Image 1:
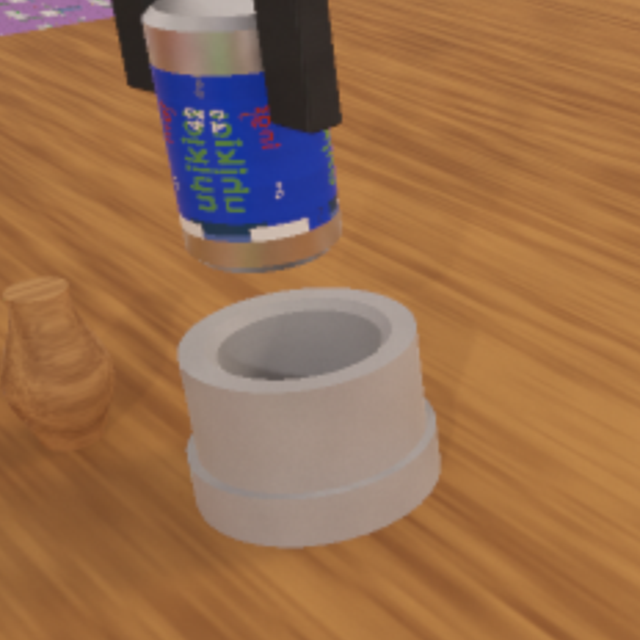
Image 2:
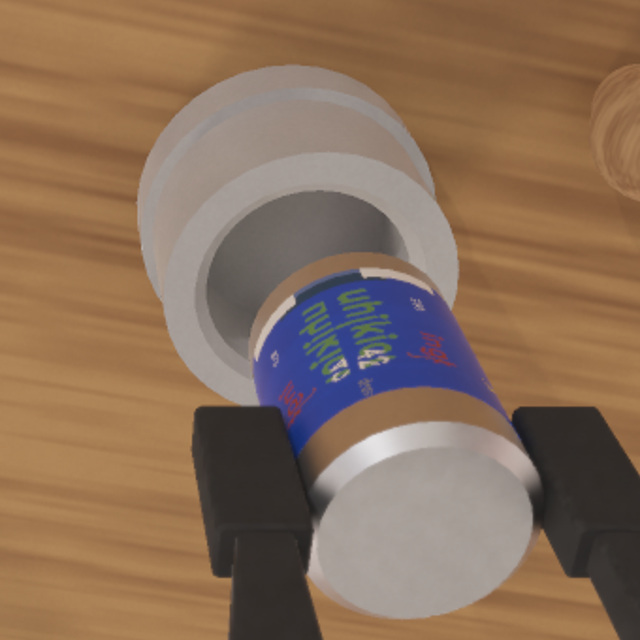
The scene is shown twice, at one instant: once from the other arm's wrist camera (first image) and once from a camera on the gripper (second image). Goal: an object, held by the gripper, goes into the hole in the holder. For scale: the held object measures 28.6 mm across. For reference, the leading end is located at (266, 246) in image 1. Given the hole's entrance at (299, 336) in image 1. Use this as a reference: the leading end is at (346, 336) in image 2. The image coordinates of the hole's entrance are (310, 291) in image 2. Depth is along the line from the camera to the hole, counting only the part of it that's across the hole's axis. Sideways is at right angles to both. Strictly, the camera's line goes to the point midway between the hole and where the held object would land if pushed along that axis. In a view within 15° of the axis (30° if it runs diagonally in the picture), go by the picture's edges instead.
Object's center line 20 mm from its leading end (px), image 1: (250, 146)
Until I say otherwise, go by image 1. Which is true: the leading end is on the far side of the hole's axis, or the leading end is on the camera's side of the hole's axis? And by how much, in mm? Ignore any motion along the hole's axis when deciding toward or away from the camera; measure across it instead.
0.8 mm to the camera's side
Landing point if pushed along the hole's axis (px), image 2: (321, 272)
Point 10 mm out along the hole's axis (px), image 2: (321, 321)
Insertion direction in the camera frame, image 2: [-0.01, -0.54, 0.84]
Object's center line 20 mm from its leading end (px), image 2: (375, 411)
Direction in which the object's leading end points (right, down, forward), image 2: [-0.01, -0.54, 0.84]
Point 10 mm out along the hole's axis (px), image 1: (292, 290)
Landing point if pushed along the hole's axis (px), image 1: (281, 340)
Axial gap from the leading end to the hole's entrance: 20.2 mm
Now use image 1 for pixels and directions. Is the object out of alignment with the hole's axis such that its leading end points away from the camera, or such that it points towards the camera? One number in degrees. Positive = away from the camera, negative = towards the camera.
0
